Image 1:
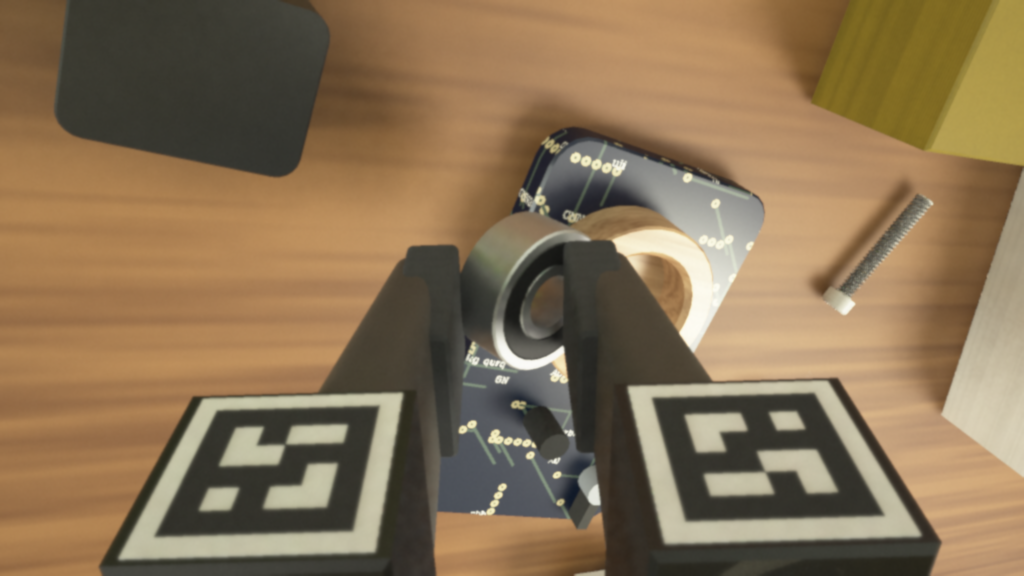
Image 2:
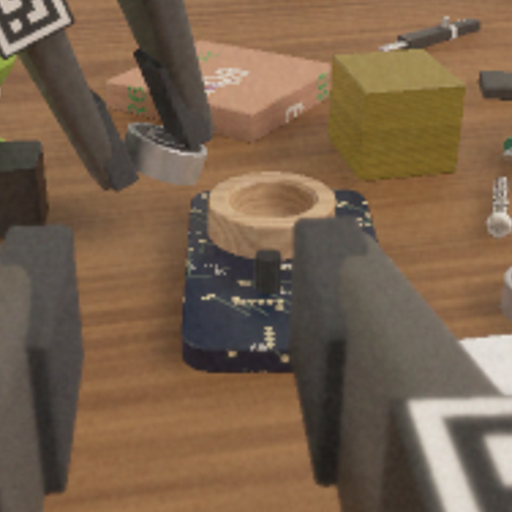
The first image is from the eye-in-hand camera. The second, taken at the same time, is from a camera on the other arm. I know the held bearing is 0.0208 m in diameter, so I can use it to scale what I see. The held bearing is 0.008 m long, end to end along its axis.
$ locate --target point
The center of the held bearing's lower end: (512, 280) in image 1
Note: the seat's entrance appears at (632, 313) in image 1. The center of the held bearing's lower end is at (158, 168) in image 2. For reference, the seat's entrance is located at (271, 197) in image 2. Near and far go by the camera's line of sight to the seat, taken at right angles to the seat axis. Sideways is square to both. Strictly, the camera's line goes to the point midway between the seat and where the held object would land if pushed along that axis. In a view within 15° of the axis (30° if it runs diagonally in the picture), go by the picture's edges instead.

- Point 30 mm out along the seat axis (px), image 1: (735, 421)
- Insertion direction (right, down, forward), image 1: [-0.35, -0.47, 0.81]
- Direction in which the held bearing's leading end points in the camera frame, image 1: [-0.67, -0.38, 0.64]
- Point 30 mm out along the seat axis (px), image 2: (273, 81)
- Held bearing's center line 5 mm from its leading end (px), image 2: (164, 149)
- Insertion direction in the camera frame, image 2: [0.03, 0.86, 0.50]
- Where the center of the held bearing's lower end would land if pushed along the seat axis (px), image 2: (159, 192)
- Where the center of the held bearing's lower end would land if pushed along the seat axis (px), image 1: (496, 260)
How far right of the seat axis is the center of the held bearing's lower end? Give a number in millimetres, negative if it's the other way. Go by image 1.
-10.8
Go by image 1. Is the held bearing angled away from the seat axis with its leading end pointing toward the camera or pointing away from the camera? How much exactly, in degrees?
Toward, 13°
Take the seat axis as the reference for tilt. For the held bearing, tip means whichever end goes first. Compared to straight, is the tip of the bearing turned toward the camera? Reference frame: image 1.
Yes
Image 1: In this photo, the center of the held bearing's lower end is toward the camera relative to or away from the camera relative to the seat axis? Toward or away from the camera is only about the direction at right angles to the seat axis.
Toward
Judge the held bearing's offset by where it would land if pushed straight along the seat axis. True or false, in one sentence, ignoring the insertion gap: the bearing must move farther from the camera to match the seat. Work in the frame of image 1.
True, it must move farther from the camera.
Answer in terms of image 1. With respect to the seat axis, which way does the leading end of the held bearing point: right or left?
Left
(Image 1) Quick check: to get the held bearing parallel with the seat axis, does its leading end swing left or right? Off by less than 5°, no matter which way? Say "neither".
Right
